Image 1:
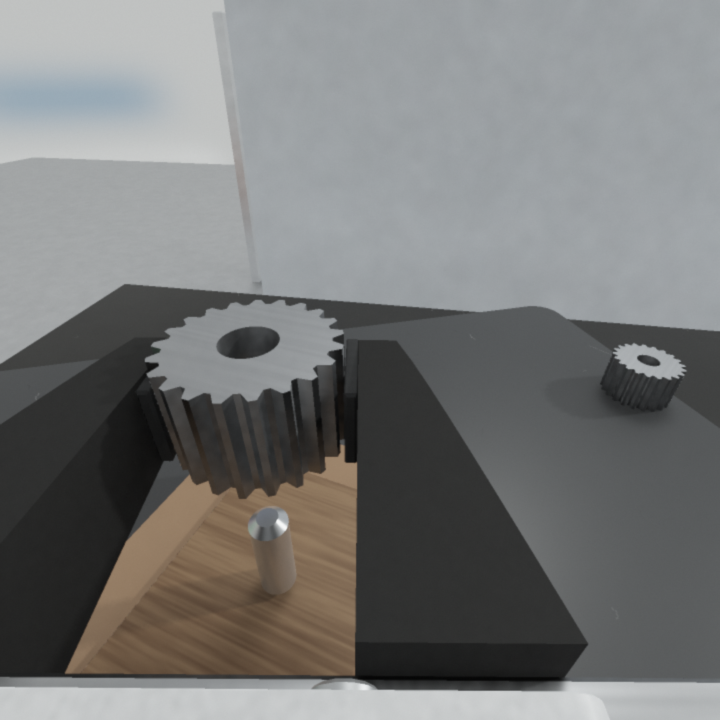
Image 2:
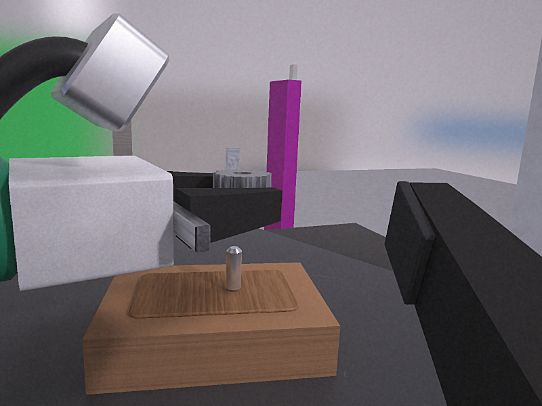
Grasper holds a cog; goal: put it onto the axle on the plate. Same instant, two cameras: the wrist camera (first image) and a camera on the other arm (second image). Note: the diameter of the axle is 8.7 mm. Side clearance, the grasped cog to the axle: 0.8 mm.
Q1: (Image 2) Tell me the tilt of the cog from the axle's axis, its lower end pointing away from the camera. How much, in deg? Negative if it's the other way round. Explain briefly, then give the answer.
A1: If it were straight, the cog would be seen about 76° from end-on
It's seen about 77° from end-on
Its back end leans 77 - 76 = 1° farther from the camera, so its lower end points closer to the camera
=> -1
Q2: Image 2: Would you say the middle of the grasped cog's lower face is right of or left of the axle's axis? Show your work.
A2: Lower end at (241, 208), axle at (234, 247)
Gap along the axis ≈ 22.5 mm
Pushed straight on, it lands at (240, 247)
Its miss has a component of 6.6 px right
Scale that way ≈ 1.79 px/mm
Offset = 6.6 / 1.79 = 3.7 mm
=> right
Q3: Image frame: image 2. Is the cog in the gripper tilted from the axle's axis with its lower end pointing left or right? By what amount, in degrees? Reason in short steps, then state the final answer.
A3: Lower end at (241, 208)
10 mm back along its center line: (242, 190)
If it were straight, that would be at (242, 190)
The difference has a component of 0.2 px left
At about 1.84 px/mm, that's 0.2 / 1.84 = 0.1 mm
Its back end leans asin(0.1 / 10) = 1° that way, so its lower end points right
=> 1° right
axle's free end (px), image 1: (267, 517)
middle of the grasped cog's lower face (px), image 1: (265, 430)
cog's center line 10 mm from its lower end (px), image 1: (257, 388)
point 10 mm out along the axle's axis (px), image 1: (261, 486)
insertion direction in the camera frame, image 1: [-0.01, 0.83, 0.56]
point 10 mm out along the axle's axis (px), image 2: (234, 230)
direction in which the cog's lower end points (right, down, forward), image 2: [-0.03, 0.98, 0.20]
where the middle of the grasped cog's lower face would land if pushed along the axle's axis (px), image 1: (277, 504)
